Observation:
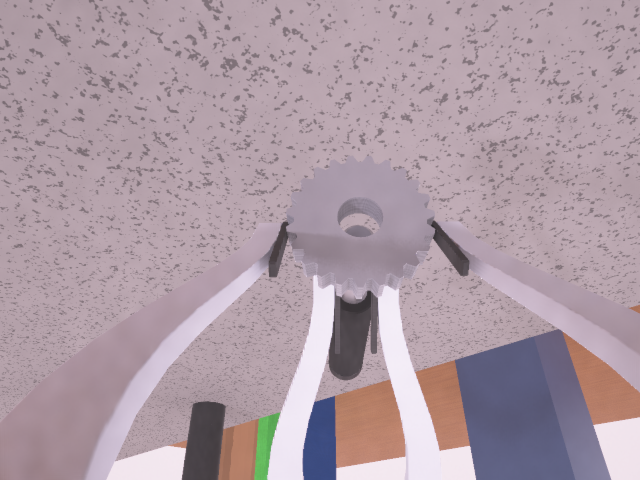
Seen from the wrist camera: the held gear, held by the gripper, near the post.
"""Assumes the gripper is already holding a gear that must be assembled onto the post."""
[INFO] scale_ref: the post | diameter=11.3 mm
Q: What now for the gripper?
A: Tilt the gear's back end 9° to the far side, pivoting on its leading end. Then slide it straight on.
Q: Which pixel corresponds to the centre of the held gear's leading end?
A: (358, 232)
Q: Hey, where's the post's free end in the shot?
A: (358, 236)
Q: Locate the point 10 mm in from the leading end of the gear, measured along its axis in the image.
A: (360, 217)
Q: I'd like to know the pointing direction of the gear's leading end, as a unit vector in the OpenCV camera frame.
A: [0.02, 0.44, 0.90]
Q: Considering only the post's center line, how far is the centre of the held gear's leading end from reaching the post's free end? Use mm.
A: 4 mm
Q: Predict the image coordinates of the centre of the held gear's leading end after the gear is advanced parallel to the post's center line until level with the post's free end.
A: (358, 238)
